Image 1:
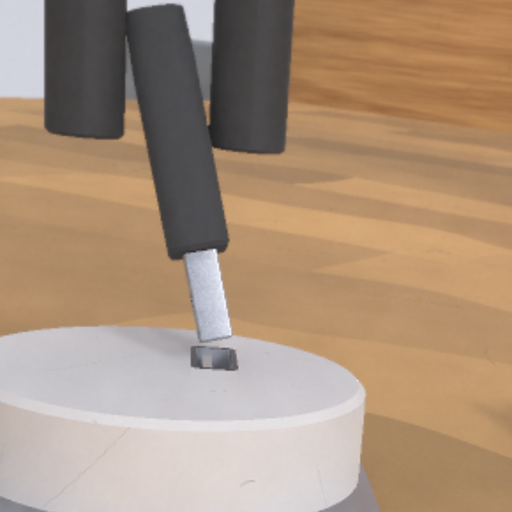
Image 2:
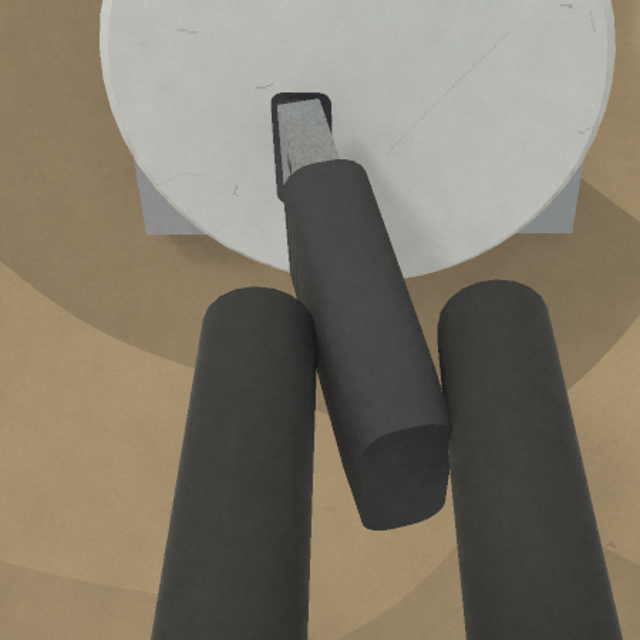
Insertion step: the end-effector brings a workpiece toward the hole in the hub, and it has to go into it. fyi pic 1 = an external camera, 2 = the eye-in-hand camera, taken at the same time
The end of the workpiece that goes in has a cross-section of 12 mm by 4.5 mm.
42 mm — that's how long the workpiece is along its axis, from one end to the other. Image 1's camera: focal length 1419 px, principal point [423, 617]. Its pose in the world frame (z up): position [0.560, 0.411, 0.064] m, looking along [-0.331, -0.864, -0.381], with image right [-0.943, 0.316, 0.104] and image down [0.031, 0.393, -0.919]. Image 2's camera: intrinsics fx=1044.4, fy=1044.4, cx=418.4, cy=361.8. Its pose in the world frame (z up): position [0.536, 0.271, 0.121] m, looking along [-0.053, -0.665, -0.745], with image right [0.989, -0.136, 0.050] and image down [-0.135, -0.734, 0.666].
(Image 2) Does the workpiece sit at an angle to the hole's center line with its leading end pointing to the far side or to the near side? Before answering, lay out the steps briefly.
Leading end at [300, 143]
30 mm back along its center line: [369, 365]
If it were straight, that would be at [289, 321]
The difference has a component of 50.4 px to the far side
At about 8.52 px/mm, that's 50.4 / 8.52 = 5.9 mm
Its back end leans asin(5.9 / 30) = 11° that way, so its leading end points to the near side
So: Near side
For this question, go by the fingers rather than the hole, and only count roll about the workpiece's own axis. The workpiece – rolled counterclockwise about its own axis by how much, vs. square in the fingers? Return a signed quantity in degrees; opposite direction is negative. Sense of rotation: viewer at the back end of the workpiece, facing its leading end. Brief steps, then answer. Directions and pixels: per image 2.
Across its leading end, its midline runs from [280, 147] to [321, 140]
Square in the fingers, that would run from [280, 147] to [321, 139]
So it's rolled about 2° clockwise
So: -2
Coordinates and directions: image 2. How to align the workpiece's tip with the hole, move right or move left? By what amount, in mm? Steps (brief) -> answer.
Leading end at [300, 143], hole at [303, 150]
Gap along the axis ≈ 3.2 mm
Pushed straight in, it lands at [301, 129]
Its miss has a component of 2.8 px left
Scale that way ≈ 9.11 px/mm
Offset = 2.8 / 9.11 = 0.3 mm
So: Right, 0.3 mm
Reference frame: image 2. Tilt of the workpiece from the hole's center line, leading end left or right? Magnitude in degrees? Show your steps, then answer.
Leading end at [300, 143]
30 mm back along its center line: [369, 365]
If it were straight, that would be at [289, 321]
The difference has a component of 85.5 px right
At about 11.26 px/mm, that's 85.5 / 11.26 = 7.6 mm
Its back end leans asin(7.6 / 30) = 15° that way, so its leading end points left
So: Left, 15°
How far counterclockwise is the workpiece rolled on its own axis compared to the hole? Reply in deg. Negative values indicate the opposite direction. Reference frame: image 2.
+1
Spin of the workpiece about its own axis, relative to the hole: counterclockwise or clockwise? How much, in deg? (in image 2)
Counterclockwise, 1°
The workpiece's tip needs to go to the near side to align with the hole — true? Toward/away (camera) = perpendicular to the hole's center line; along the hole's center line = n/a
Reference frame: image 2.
No
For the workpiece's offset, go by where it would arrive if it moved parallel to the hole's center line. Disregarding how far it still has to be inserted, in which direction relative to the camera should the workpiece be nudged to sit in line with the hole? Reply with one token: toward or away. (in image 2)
away
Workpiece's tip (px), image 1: [215, 340]
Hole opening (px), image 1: [213, 358]
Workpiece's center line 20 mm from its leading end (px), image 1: [187, 193]
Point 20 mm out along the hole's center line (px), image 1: [220, 213]
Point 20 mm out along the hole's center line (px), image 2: [296, 256]
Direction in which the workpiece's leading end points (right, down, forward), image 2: [-0.27, -0.79, 0.54]
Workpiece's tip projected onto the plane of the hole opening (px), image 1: [214, 362]
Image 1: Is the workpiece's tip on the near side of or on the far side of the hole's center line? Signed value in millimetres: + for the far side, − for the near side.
-2.6
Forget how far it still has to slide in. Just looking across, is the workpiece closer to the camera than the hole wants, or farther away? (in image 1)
closer
